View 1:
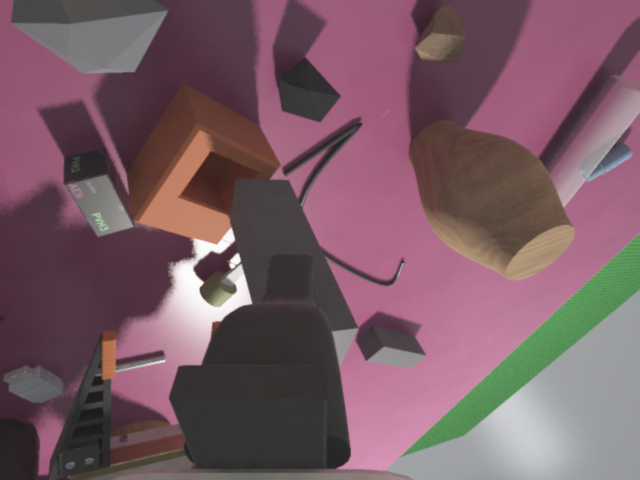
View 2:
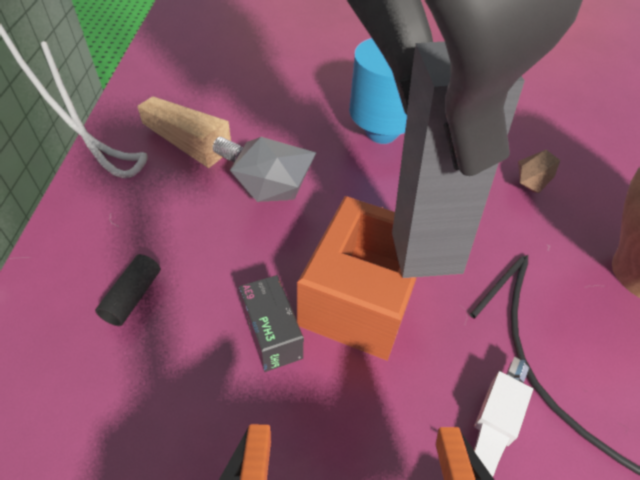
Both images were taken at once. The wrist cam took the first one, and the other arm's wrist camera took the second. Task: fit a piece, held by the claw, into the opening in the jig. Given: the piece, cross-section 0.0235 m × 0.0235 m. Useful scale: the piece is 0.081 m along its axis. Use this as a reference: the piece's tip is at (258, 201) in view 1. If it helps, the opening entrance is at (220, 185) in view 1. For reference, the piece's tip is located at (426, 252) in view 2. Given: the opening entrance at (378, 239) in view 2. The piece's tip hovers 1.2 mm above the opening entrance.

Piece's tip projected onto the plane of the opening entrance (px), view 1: (258, 199)
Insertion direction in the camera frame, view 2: [-0.04, 0.64, 0.76]
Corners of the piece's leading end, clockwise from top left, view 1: (235, 178), (288, 179), (279, 221), (229, 221)
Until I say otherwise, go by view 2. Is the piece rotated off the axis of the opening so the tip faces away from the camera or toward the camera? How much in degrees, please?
0°
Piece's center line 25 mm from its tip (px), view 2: (435, 207)
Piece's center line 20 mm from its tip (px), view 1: (269, 230)
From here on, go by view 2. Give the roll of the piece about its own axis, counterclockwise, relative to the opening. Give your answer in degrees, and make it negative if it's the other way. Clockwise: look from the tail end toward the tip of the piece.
27
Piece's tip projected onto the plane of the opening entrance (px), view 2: (425, 254)
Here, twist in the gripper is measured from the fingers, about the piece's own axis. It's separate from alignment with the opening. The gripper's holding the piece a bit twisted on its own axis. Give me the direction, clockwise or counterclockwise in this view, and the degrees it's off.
Clockwise, 13°
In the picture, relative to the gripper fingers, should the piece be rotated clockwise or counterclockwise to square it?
It should be rotated counterclockwise.
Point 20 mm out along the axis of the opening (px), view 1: (231, 216)
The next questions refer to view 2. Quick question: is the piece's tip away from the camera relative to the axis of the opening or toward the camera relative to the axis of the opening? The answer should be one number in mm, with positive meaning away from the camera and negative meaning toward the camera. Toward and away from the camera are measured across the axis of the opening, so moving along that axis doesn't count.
-1.1
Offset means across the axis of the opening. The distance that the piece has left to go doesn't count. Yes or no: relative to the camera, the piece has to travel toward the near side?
No
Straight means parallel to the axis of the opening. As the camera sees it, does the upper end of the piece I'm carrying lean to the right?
No
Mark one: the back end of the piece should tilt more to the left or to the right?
right
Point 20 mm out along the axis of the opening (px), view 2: (385, 205)
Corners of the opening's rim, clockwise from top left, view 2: (361, 212), (414, 229), (398, 270), (341, 251)
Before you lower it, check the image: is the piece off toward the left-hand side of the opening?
No
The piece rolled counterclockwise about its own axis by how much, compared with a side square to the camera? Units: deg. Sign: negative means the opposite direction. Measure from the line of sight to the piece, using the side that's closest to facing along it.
21
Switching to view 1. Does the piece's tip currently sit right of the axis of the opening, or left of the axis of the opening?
Right
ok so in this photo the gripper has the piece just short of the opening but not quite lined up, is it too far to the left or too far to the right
too far to the right
